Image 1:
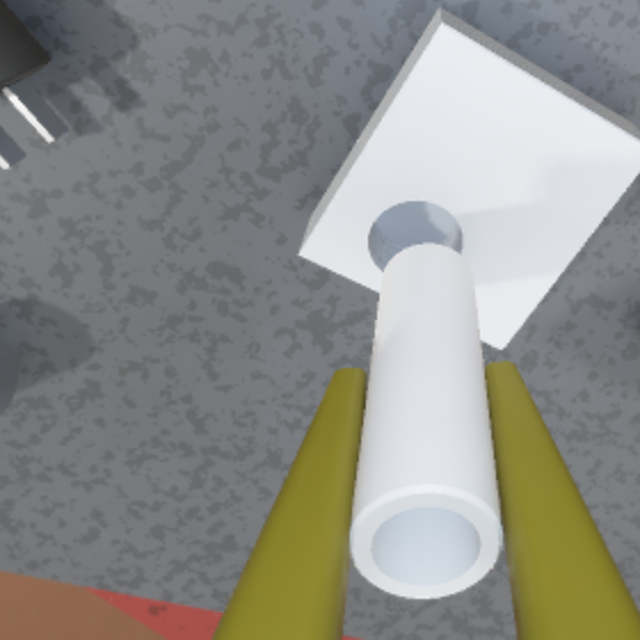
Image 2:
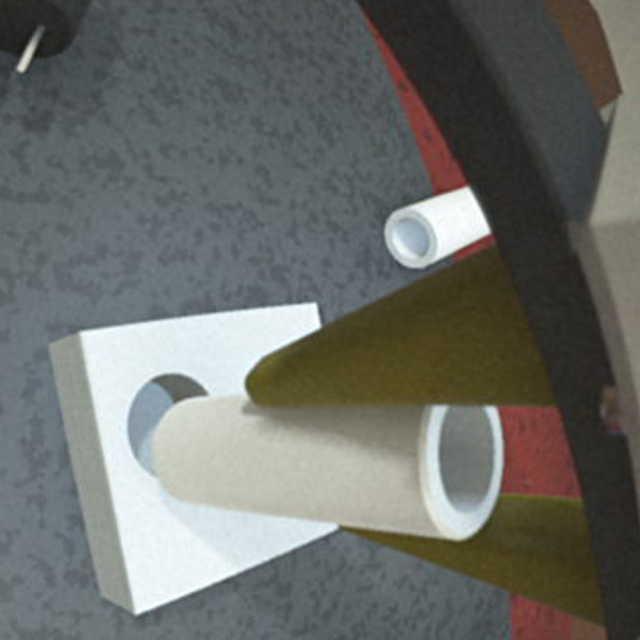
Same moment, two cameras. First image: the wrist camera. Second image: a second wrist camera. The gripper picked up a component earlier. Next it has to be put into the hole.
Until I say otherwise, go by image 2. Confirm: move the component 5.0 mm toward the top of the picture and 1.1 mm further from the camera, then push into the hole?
Yes. It's already straight, so go ahead.
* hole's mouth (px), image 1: [415, 242]
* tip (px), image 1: [427, 284]
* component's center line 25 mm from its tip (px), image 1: [427, 364]
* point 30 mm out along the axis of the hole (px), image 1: [414, 328]
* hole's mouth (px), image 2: [175, 427]
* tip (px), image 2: [198, 452]
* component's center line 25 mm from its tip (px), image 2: [286, 452]
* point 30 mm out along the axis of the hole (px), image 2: [269, 426]
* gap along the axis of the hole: 10.4 mm
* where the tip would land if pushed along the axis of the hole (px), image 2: [170, 450]
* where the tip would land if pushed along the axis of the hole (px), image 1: [427, 257]
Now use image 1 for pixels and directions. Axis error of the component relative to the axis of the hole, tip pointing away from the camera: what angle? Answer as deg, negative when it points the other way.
1
